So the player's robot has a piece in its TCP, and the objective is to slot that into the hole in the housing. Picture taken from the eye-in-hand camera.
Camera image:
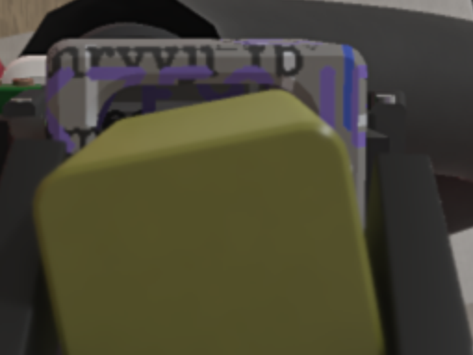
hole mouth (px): (204,192)
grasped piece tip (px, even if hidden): (217,202)
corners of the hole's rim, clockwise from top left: (95,85), (310,83), (307,293), (97,300)
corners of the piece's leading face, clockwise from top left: (105,126), (293,90), (328,277), (142,312)
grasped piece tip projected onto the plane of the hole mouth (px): (190,173)
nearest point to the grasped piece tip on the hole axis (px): (232,223)
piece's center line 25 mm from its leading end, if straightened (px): (246,234)

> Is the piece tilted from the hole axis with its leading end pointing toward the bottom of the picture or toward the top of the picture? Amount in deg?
2 degrees down

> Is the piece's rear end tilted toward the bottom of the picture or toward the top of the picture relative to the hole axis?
up

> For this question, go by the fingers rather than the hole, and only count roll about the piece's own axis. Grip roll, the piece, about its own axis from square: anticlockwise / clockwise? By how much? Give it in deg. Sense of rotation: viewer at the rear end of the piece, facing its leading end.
13 degrees anticlockwise

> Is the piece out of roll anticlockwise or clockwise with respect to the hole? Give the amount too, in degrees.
11 degrees anticlockwise

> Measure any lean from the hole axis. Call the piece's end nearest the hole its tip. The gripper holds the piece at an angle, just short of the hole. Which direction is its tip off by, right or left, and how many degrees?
Right, 9 degrees

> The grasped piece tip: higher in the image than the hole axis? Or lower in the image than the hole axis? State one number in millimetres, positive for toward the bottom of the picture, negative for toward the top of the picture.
-3.2
